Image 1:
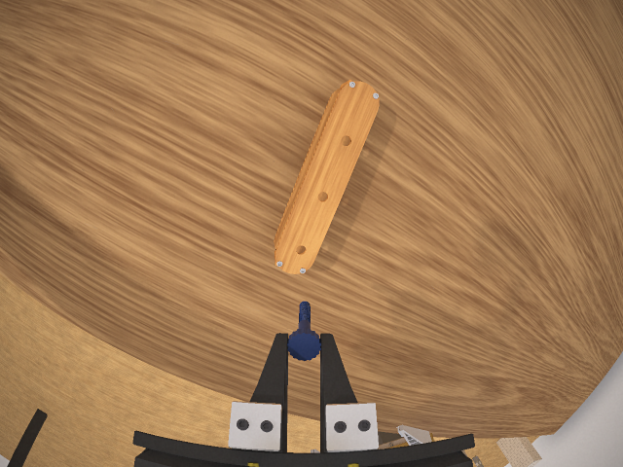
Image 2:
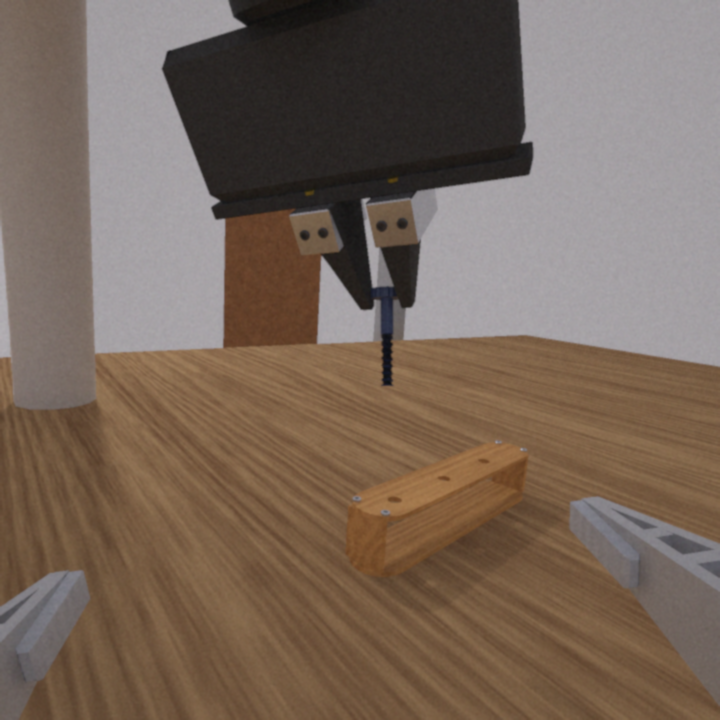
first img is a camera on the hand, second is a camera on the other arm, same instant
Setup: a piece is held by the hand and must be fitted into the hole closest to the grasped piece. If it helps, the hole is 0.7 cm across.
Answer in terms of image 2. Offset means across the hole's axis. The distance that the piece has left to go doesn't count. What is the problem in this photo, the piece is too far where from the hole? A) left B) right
A

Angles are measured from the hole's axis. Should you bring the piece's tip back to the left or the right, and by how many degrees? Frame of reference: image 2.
The left, 5°

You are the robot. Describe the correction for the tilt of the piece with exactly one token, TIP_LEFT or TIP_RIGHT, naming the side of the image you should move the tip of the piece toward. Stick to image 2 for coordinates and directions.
TIP_LEFT

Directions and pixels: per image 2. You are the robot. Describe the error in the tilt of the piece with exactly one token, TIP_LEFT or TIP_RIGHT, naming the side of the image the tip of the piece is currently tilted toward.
TIP_RIGHT

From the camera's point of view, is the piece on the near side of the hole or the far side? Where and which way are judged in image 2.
The near side.

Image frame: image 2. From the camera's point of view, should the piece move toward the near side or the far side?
Toward the far side.

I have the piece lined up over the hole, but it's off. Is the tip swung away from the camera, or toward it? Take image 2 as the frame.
Toward the camera.
